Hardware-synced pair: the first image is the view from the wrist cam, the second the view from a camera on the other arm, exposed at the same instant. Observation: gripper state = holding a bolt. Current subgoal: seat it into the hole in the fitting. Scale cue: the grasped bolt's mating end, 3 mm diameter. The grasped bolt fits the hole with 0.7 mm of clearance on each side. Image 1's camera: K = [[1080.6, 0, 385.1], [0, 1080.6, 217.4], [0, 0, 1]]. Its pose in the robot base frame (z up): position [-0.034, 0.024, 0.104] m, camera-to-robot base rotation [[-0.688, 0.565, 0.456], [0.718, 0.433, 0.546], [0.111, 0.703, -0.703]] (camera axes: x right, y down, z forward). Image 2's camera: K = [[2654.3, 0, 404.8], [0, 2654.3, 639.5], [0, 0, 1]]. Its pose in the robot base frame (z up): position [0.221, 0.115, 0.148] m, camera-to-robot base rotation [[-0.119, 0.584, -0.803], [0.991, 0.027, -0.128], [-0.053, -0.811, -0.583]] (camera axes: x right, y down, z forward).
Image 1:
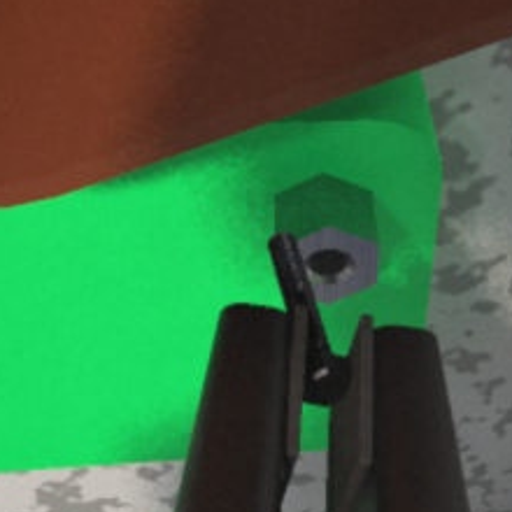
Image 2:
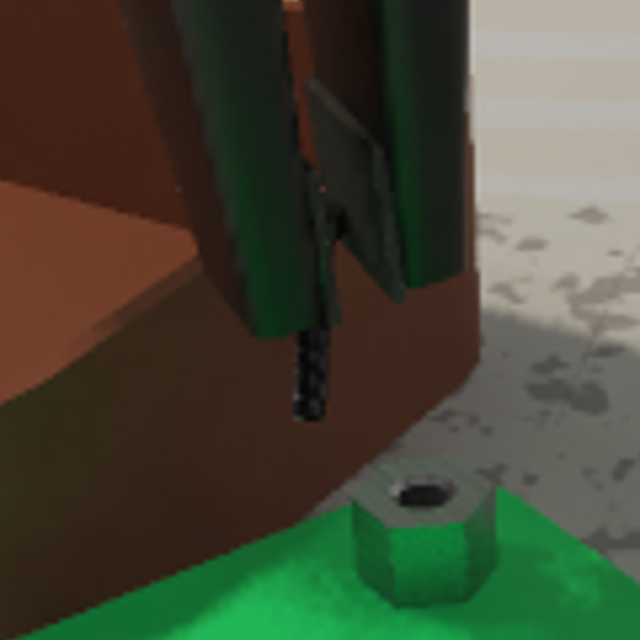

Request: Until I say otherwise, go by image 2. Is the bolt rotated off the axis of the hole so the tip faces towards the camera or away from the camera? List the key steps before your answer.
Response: Tip at [309, 415]
10 mm back along its center line: [314, 309]
If it were straight, that would be at [300, 315]
The difference has a component of 6.7 px away from the camera
At about 5.6 px/mm, that's 6.7 / 5.6 = 1.2 mm
Its rear end leans asin(1.2 / 10) = 7° that way, so its tip points towards the camera
=> towards
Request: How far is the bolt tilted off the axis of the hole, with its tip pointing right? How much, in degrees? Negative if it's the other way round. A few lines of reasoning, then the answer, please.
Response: Tip at [309, 415]
10 mm back along its center line: [314, 309]
If it were straight, that would be at [300, 315]
The difference has a component of 13.7 px right
At about 11.65 px/mm, that's 13.7 / 11.65 = 1.2 mm
Its rear end leans asin(1.2 / 10) = 7° that way, so its tip points left
=> -7
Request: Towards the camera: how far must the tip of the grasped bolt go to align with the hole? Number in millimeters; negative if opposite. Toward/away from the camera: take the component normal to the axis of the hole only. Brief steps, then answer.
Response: Image 2: tip at [309, 415], hole at [422, 491]
Image 1: tip at [281, 241], hole at [328, 267]
Let g be the gap along the axis, d the offset away from image 2's camera, and s the offset to the right in image 2
s ≈ -9.4 mm
In image 2 it looks 7.2 mm out along the axis: 0.84 g + 0.54 d + 0.01 s = 7.2
In image 1 it looks -3.0 mm out along the axis: 0.74 g - 0.55 d + 0.39 s = -3.0
Solving: g = 5.1 mm, d = 5.6 mm
=> 5.6
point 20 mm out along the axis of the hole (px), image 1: [343, 419]
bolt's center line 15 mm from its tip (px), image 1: [315, 354]
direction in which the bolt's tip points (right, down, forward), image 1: [-0.27, -0.66, 0.70]
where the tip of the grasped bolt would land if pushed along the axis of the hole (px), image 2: [313, 465]
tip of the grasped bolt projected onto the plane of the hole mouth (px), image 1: [279, 205]
